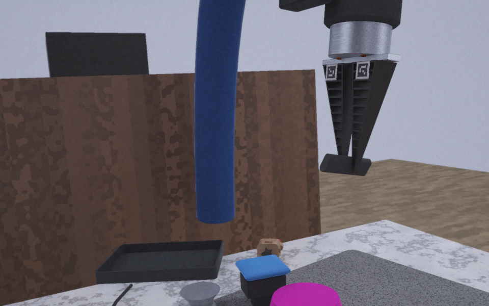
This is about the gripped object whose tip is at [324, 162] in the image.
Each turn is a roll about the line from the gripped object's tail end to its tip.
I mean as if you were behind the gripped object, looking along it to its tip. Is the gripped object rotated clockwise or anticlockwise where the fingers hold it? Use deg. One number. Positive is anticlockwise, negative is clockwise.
24.3

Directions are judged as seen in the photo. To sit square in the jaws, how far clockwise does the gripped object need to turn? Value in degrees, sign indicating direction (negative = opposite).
-24.3
